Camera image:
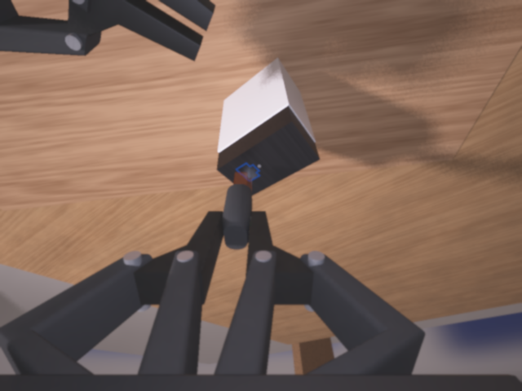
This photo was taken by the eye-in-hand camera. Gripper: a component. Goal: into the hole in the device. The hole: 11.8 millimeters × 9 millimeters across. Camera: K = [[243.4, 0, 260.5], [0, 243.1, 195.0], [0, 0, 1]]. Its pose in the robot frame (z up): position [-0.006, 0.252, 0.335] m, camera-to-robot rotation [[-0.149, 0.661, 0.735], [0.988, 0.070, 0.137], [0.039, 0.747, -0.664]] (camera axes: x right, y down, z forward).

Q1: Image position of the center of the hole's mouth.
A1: (248, 172)
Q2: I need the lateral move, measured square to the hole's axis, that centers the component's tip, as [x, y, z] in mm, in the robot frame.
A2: [5.4, 4.0, 0.0]
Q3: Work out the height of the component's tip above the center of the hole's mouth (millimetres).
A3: 13.1
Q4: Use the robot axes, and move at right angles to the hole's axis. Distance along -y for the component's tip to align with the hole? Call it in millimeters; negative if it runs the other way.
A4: -4.0
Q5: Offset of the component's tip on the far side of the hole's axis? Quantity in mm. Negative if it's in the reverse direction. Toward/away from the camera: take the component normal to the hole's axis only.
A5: -5.8
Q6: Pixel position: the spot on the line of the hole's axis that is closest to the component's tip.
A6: (248, 188)
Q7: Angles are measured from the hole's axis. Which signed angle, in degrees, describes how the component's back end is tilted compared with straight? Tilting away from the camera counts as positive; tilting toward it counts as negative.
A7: -10°
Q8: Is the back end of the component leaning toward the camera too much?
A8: Yes
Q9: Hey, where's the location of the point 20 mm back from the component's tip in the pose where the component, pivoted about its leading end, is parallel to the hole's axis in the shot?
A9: (241, 210)
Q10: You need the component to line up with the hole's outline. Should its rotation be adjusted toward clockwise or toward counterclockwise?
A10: It should be adjusted toward counterclockwise.
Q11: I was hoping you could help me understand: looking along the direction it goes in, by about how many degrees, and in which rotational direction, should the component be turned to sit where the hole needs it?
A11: 37° counterclockwise
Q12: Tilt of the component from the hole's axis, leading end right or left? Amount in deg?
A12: 3° right
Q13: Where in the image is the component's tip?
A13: (241, 181)
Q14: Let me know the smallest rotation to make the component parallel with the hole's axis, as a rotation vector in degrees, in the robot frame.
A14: [-4, 10, 0]
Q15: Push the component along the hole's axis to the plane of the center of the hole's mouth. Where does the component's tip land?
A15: (242, 165)
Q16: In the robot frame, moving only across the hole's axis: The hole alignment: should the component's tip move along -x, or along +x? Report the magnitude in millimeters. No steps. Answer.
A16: 5.4 mm +x
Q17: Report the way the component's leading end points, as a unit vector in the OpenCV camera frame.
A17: [0.00, -0.61, 0.79]
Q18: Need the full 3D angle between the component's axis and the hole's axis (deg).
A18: 11
